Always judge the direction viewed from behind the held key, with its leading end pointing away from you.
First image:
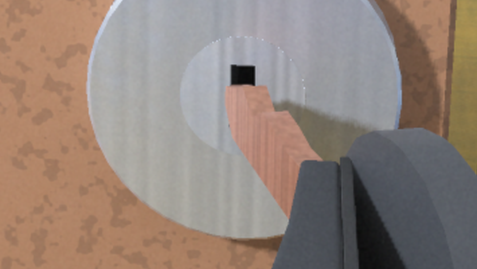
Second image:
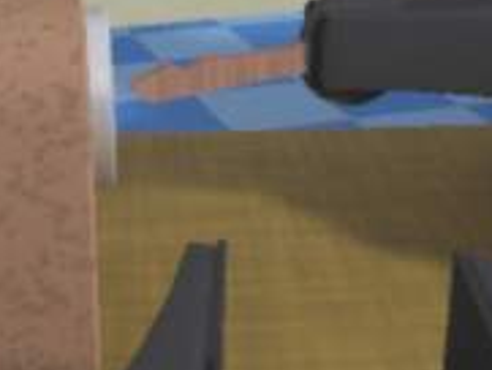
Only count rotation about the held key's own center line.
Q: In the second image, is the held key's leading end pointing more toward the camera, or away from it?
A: Toward
